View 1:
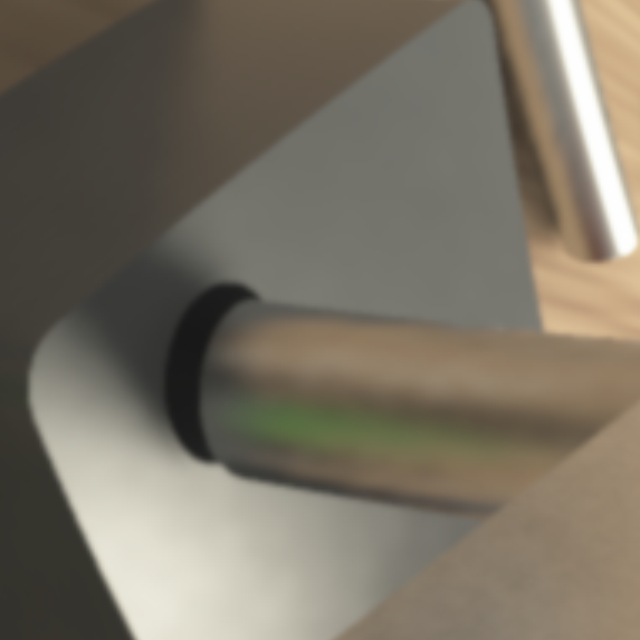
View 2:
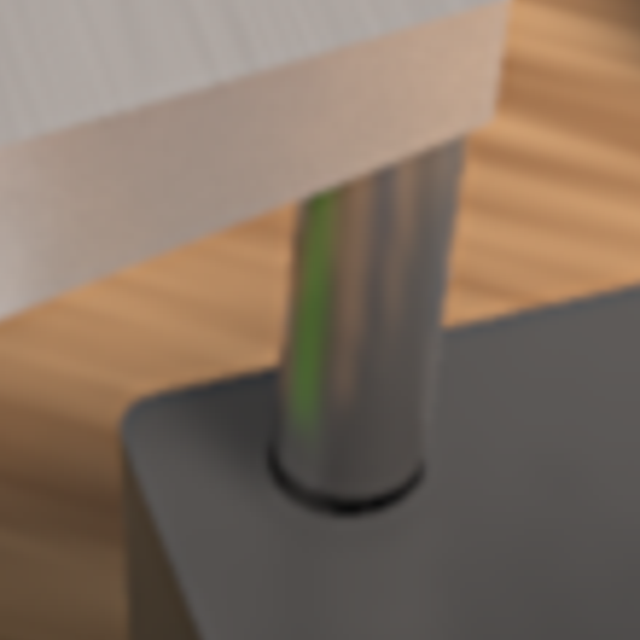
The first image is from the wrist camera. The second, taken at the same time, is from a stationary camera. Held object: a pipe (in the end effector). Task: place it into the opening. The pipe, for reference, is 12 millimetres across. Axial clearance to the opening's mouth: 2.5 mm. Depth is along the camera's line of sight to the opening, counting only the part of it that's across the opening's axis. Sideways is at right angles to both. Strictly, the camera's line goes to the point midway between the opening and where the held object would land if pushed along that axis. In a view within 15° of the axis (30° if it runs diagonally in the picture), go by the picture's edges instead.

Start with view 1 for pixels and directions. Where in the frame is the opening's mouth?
x=223, y=373
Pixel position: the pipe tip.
x=253, y=390
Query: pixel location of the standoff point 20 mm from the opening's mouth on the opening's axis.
x=470, y=431
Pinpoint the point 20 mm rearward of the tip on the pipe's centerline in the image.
x=516, y=426
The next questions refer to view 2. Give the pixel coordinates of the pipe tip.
x=348, y=443
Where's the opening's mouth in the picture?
x=346, y=458
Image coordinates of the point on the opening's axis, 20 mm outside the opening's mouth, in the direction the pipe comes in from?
x=349, y=271
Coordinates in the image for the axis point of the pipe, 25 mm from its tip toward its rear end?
x=378, y=193
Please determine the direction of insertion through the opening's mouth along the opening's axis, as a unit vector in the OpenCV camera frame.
[0.01, 0.60, 0.80]
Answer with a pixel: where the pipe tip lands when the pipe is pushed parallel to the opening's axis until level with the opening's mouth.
x=348, y=465
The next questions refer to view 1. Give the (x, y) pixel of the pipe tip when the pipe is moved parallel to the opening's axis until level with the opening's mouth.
x=226, y=383
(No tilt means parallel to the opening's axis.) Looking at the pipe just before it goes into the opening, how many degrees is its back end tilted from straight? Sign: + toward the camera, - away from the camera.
-2.8°
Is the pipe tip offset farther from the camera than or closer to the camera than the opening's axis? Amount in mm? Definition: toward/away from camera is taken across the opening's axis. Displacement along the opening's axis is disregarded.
Farther, 0.4 mm
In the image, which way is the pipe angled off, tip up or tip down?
Tip down
